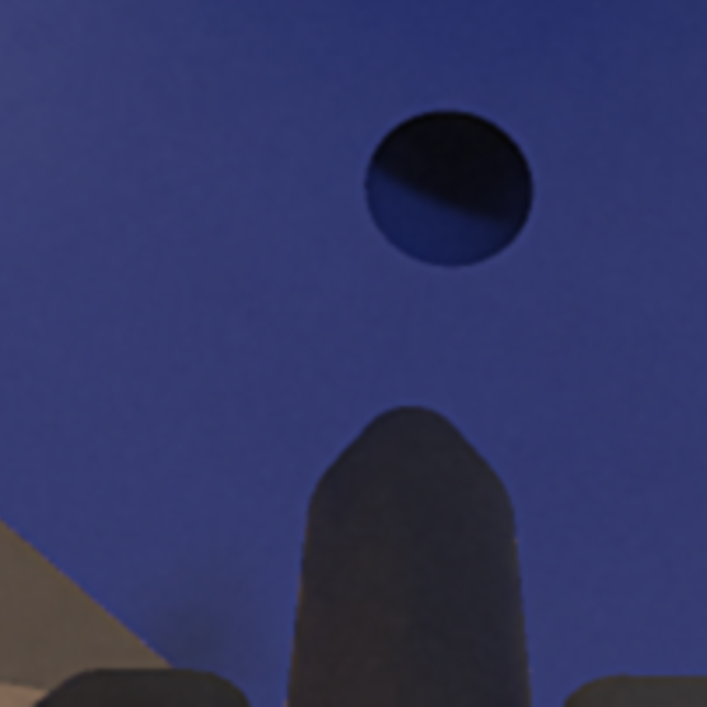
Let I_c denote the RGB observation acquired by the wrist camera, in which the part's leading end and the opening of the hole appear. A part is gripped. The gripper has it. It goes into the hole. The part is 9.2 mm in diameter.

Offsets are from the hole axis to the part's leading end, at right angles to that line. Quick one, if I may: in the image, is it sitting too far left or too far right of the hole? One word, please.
left

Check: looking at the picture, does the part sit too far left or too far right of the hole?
Too far left

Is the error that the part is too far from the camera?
No

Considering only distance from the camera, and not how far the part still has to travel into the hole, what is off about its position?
It is too close to the camera

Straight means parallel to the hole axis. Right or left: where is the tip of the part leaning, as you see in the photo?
left

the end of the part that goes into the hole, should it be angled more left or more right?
right

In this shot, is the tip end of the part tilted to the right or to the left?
It's tilted to the left.
